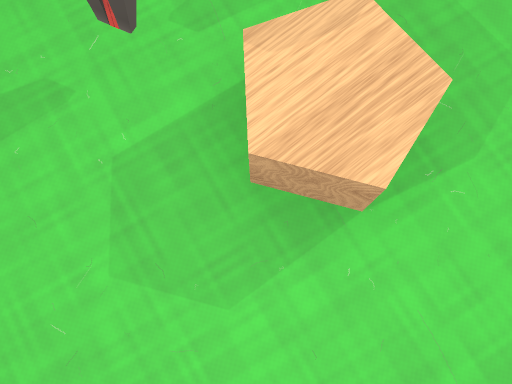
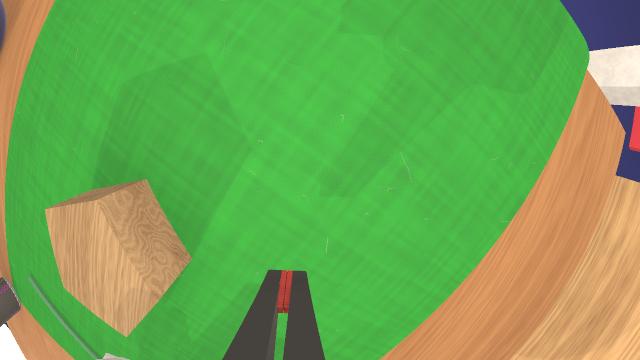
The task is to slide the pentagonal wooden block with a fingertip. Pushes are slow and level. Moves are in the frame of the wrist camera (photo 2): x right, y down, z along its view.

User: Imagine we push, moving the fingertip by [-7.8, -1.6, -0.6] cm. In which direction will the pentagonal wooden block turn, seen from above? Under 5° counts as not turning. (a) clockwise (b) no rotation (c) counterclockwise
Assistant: c

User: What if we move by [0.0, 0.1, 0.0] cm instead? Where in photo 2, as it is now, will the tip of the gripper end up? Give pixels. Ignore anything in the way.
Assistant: [287, 275]

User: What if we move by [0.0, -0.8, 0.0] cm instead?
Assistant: [287, 256]

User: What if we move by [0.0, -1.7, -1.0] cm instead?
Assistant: [283, 240]

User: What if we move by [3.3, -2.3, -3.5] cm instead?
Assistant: [385, 239]
